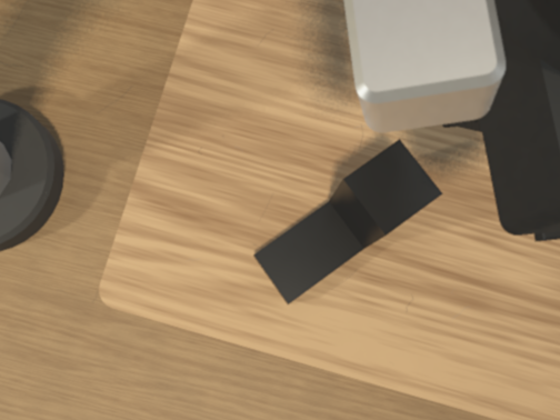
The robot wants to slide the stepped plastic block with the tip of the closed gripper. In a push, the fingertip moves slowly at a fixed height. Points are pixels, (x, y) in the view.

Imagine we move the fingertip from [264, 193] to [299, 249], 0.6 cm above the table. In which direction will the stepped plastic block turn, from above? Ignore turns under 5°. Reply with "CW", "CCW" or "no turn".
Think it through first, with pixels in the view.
In the view, it goes mostly down.
The center of mass is at [364, 210]. Projected to the push's height, it's at [357, 217].
The push's line passes left of the center of mass.
Pushing down, left of the center of mass, turns it counterclockwise.
Answer: CCW
